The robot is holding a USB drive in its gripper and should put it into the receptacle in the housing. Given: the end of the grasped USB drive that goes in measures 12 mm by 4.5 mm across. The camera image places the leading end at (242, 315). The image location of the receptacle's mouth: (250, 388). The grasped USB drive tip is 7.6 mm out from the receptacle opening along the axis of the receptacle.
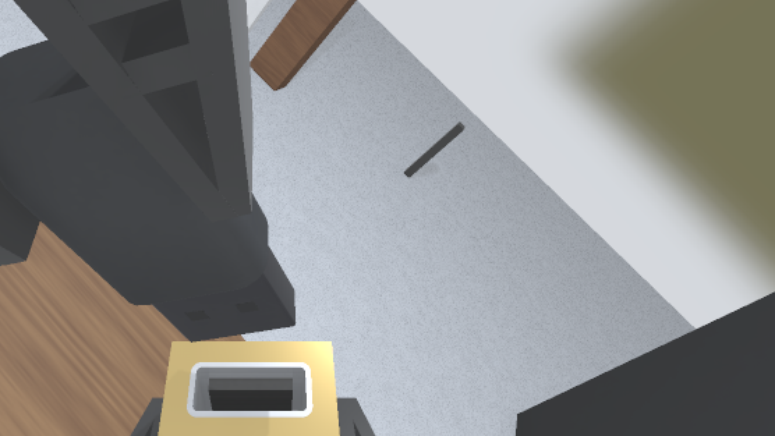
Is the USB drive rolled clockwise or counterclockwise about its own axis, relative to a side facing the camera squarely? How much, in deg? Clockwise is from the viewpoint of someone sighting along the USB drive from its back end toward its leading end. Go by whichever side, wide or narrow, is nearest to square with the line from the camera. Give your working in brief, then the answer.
Across its leading end, its midline runs from (191, 324) to (295, 307)
Square to the camera, that would run from (198, 353) to (284, 280)
So it's rolled about 35° clockwise
=> Clockwise, 35°
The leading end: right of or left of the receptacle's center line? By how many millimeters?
Left, 0.3 mm
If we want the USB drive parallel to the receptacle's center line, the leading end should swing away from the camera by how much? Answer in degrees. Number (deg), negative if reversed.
-3
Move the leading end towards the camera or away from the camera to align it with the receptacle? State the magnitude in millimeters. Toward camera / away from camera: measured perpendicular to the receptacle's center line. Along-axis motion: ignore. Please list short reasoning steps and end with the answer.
Leading end at (242, 315), receptacle at (250, 388)
Gap along the axis ≈ 7.6 mm
Pushed straight in, it lands at (245, 350)
Its miss has a component of 38.8 px away from the camera
Scale that way ≈ 8.29 px/mm
Offset = 38.8 / 8.29 = 4.7 mm
=> Towards, 4.7 mm
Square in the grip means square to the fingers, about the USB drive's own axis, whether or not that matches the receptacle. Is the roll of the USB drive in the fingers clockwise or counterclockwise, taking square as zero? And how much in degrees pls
0°
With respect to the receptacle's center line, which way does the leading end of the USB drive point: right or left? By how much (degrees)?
Right, 18°
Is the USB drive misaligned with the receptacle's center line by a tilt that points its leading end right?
Yes
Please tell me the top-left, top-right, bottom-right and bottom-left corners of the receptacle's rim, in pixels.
(196, 367), (305, 367), (307, 411), (192, 411)
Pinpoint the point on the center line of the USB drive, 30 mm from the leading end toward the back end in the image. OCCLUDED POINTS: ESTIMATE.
(90, 123)
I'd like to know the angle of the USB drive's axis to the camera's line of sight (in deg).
34°
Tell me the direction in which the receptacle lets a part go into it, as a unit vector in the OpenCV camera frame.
[0.00, 0.72, 0.69]
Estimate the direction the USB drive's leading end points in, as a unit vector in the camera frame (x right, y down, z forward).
[0.31, 0.63, 0.71]
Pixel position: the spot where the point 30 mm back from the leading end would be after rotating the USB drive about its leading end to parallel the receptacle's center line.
(225, 85)
